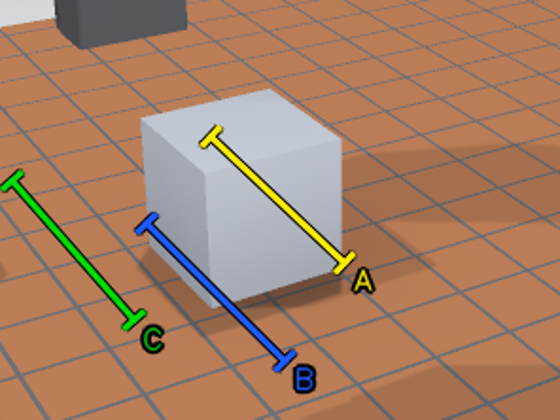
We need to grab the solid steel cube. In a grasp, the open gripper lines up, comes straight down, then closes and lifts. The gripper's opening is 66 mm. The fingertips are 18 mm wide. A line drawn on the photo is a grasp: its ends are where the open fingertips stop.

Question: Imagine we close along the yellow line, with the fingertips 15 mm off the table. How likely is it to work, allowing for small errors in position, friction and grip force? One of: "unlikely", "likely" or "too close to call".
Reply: likely
